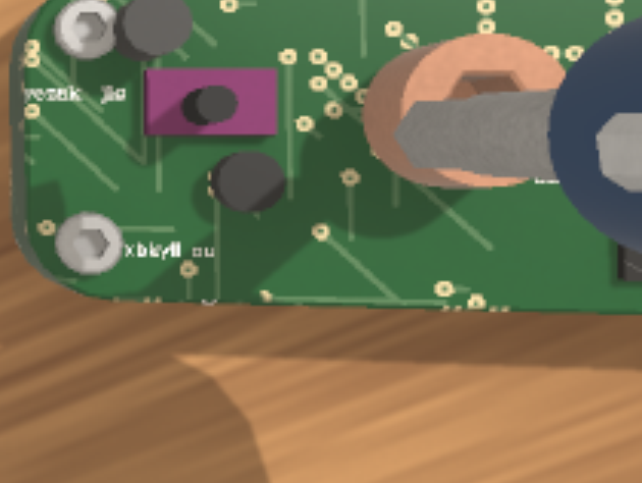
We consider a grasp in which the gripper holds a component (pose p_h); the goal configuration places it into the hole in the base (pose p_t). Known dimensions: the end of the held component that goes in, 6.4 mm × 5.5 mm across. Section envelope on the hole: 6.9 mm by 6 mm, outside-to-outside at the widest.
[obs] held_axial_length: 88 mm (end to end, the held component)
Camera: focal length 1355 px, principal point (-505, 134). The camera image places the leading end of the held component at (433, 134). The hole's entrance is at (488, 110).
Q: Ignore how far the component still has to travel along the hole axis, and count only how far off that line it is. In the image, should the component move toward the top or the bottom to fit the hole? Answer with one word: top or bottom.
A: top

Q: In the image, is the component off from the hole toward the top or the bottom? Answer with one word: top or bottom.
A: bottom

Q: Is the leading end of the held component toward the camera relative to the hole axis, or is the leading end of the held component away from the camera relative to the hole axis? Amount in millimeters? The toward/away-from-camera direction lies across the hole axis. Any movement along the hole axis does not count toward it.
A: toward, 5 mm

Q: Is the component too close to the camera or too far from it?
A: Too close

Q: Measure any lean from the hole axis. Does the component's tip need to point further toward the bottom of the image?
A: Yes

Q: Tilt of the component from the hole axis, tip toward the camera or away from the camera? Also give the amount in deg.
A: away, 1°

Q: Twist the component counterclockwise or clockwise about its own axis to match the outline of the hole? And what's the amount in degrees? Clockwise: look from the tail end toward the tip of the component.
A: 0°

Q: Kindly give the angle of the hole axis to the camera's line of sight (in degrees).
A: 23°

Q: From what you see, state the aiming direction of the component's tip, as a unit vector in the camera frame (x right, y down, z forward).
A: [0.24, 0.00, 0.97]

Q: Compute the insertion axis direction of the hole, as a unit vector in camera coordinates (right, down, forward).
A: [0.23, 0.04, 0.97]

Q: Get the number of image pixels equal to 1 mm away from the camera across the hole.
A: 13.5

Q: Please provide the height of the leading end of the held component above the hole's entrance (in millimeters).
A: 2 mm

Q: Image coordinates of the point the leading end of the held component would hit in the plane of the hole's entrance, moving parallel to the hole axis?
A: (420, 135)

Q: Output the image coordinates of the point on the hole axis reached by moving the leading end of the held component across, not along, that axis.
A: (503, 108)
